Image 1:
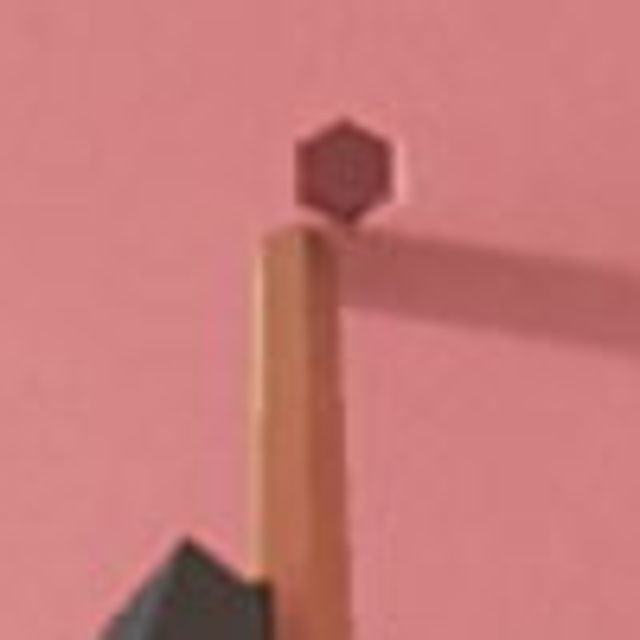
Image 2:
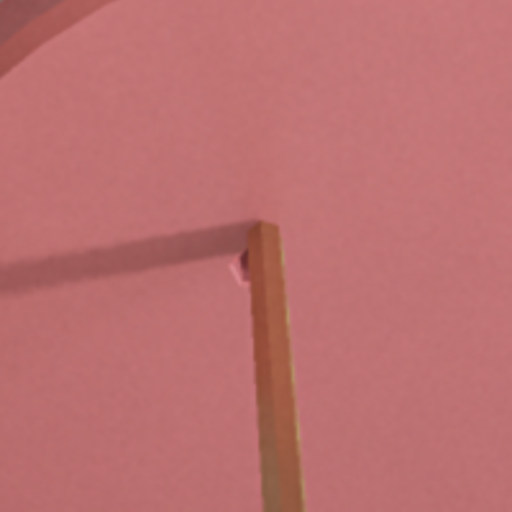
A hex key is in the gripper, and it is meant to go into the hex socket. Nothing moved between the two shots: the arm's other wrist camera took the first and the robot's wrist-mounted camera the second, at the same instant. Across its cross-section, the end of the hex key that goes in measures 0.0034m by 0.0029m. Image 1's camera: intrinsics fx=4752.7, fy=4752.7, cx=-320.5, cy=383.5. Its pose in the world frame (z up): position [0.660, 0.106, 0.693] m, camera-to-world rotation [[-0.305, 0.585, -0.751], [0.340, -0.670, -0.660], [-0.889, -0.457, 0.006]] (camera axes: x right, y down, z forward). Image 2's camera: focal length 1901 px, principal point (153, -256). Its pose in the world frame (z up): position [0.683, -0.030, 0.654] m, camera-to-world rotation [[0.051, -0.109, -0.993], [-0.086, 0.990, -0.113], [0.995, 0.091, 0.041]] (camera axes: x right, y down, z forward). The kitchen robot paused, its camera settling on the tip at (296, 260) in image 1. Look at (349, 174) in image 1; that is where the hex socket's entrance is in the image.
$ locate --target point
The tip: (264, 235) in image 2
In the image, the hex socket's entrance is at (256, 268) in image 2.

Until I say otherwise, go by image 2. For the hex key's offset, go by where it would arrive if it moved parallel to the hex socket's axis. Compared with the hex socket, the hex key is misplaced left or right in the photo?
Right

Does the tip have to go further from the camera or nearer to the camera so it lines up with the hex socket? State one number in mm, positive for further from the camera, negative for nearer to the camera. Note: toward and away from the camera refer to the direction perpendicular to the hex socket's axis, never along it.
+3.8

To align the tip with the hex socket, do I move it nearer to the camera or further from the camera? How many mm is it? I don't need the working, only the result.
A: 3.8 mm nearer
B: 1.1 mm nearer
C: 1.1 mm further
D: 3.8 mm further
D

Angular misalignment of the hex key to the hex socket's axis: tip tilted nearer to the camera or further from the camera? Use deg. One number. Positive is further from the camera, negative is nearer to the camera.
+6

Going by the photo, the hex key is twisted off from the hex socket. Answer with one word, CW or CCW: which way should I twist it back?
CCW

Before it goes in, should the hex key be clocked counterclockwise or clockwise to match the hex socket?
counterclockwise

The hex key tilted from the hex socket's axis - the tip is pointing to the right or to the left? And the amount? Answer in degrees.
1 degree right
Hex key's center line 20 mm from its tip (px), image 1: (298, 407)
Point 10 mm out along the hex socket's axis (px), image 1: (360, 211)
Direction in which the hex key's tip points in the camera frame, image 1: [0.12, -0.29, 0.95]
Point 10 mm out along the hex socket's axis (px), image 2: (262, 342)
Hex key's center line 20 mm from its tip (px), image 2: (274, 368)
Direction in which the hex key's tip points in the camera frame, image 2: [0.02, -0.29, 0.96]
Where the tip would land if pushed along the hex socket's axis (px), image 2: (264, 233)
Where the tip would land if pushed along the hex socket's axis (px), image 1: (296, 258)
